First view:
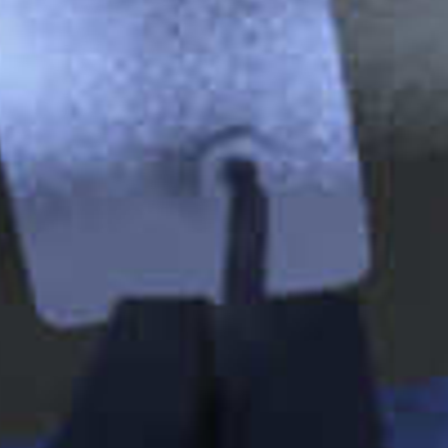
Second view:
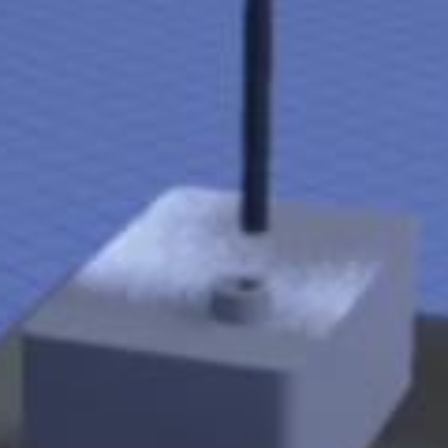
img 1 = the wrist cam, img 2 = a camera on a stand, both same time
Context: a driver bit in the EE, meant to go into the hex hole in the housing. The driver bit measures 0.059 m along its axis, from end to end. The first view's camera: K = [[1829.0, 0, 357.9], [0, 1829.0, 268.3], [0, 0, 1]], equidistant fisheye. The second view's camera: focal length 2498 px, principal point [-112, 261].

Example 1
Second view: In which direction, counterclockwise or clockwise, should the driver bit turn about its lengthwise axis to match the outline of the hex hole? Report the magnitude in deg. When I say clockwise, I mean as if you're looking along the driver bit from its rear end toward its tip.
Hard to tell from this view: probably between 9° clockwise and 20° counterclockwise. A closer look or another angle would help.
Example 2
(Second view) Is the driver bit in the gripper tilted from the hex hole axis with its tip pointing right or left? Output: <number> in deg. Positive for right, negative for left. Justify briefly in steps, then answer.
Tip at [253, 230]
20 mm back along its center line: [256, 73]
If it were straight, that would be at [256, 73]
The difference has a component of 0.0 px left
At about 8.44 px/mm, that's 0.0 / 8.44 = 0.0 mm
Its rear end leans asin(0.0 / 20) = 0° that way
=> 0
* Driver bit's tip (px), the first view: [249, 197]
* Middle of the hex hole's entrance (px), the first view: [237, 174]
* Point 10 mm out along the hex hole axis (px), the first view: [235, 209]
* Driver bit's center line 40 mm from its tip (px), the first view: [239, 378]
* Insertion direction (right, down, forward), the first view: [-0.04, -0.38, 0.92]
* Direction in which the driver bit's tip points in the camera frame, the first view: [-0.04, -0.38, 0.92]
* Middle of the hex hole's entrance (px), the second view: [242, 284]
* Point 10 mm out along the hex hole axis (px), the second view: [243, 208]
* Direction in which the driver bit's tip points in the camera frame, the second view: [0.03, 0.94, 0.35]
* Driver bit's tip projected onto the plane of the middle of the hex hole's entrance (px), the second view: [252, 286]
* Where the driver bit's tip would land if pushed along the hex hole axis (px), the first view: [250, 172]
